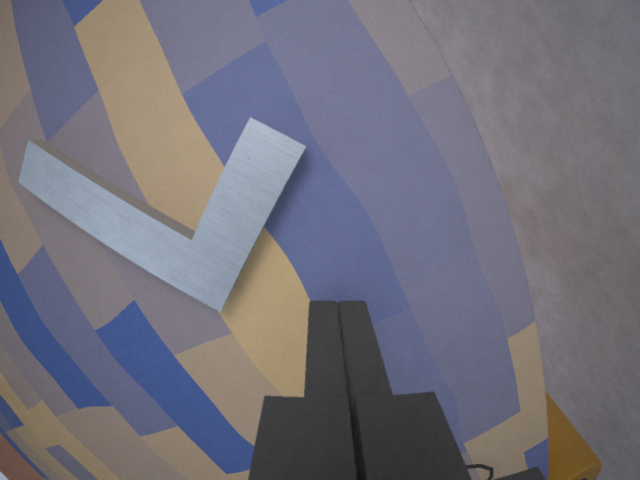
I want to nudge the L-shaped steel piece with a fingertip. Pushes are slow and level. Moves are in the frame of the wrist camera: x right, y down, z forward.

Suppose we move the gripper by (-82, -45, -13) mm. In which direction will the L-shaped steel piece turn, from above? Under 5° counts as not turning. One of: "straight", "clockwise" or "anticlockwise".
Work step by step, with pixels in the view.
The push goes from (337, 313) to (167, 220).
In the view, it goes mostly left.
The center of mass is at (146, 209).
The push's line passes through the center of mass.
Pushing left, through the center of mass, slides it with almost no turn.
Answer: straight
